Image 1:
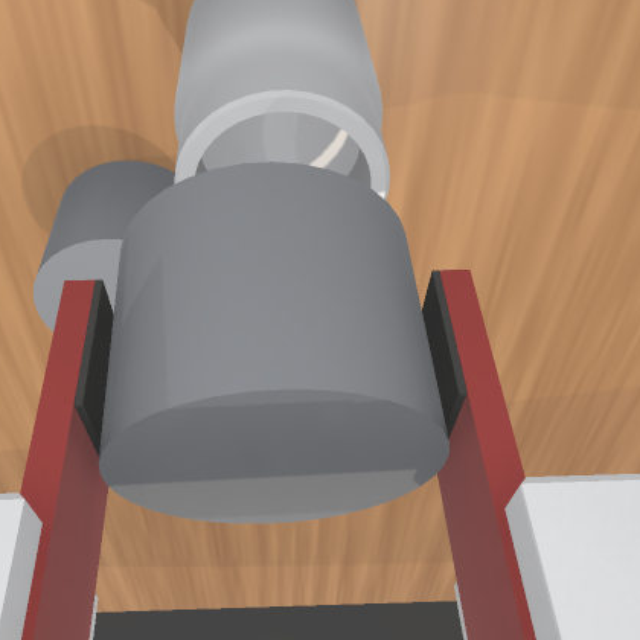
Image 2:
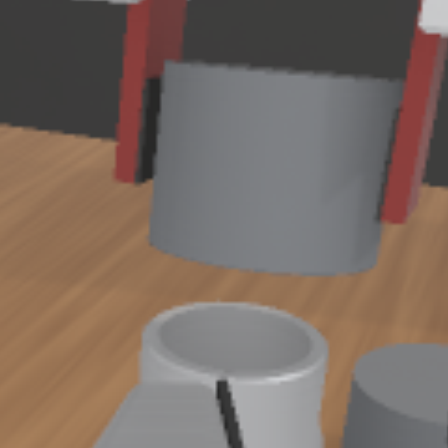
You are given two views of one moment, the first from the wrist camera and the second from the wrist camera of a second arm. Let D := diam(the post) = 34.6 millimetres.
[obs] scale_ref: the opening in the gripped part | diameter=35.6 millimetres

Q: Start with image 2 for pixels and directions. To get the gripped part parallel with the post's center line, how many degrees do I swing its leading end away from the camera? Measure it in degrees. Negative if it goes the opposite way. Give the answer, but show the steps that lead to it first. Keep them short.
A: If it were straight, the gripped part would be seen about 70° from end-on
It's seen about 80° from end-on
Its back end leans 80 - 70 = 10° farther from the camera, so its leading end points closer to the camera
Answer: 10

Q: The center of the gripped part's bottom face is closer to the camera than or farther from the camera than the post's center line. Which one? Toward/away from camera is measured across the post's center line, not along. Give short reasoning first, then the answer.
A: Image 2: leading end at (261, 251), post at (235, 337)
Image 1: leading end at (264, 263), post at (282, 190)
Let g be the gap along the axis, d the offset away from image 2's camera, and s the offset to the right in image 2
s ≈ 3.0 mm
In image 2 it looks 15.5 mm out along the axis: 0.91 g + 0.42 d = 15.5
In image 1 it looks 10.0 mm out along the axis: 0.59 g + 0.8 d + 0.14 s = 10.0
Solving: g = 17.4 mm, d = -0.9 mm
Answer: Closer

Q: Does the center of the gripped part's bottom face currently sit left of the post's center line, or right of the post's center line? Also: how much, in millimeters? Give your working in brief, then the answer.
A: Leading end at (261, 251), post at (235, 337)
Gap along the axis ≈ 17.5 mm
Pushed straight on, it lands at (251, 340)
Its miss has a component of 16.5 px right
Scale that way ≈ 5.44 px/mm
Offset = 16.5 / 5.44 = 3.0 mm
Answer: 3.0 mm right

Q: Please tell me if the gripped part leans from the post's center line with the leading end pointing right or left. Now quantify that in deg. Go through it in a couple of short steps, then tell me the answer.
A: Leading end at (261, 251)
30 mm back along its center line: (283, 73)
If it were straight, that would be at (280, 76)
The difference has a component of 3.4 px right
At about 6.1 px/mm, that's 3.4 / 6.1 = 0.6 mm
Its back end leans asin(0.6 / 30) = 1° that way, so its leading end points left
Answer: 1° left
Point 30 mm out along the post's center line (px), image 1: (290, 328)
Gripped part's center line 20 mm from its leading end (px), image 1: (271, 389)
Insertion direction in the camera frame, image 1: [-0.03, -0.69, 0.73]
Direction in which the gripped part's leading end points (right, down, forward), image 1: [-0.05, -0.81, 0.59]
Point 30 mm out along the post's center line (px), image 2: (251, 179)
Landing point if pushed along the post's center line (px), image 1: (263, 190)
